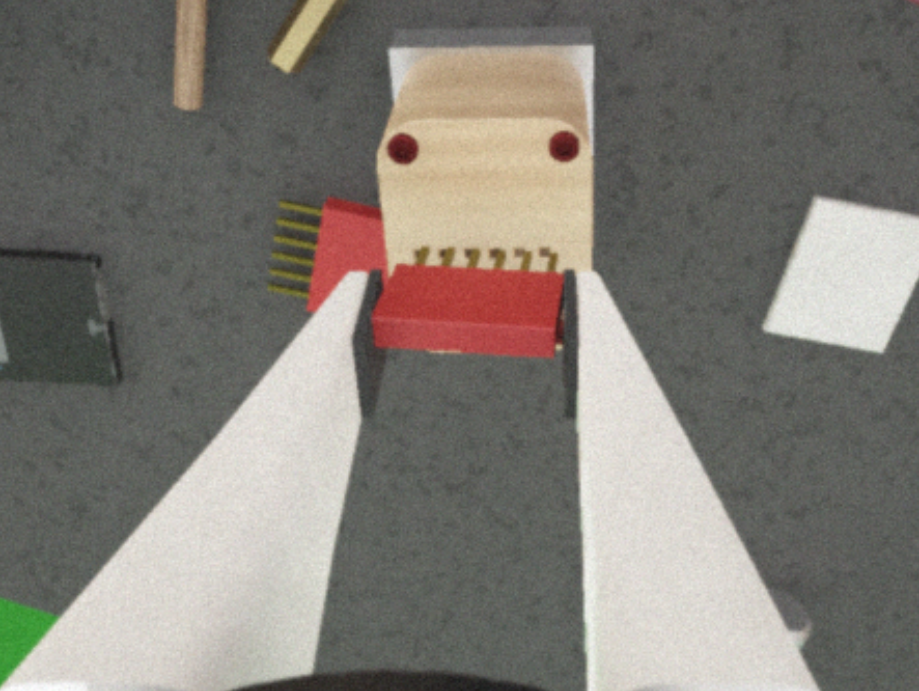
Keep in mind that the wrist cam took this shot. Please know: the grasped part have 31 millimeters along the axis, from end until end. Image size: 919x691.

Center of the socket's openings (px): [482, 254]
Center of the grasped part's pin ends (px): [489, 252]
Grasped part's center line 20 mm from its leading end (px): [472, 306]
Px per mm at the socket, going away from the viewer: 4.2
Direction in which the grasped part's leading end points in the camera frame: [0.11, -0.50, 0.86]
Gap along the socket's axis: 6.7 mm
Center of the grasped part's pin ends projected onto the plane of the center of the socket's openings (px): [491, 235]
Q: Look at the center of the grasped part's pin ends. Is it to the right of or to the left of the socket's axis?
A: Right
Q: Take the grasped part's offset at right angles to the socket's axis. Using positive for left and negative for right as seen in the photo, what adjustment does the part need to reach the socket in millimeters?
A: +1.5 mm
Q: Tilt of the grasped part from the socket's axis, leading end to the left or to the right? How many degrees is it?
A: 6° right
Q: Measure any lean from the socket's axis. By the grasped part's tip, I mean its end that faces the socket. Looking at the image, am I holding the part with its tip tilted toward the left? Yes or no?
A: No
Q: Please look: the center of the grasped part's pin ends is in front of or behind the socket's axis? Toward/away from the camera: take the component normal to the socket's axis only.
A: In front
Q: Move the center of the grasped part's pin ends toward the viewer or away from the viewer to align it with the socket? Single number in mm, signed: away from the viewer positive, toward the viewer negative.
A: +4.4
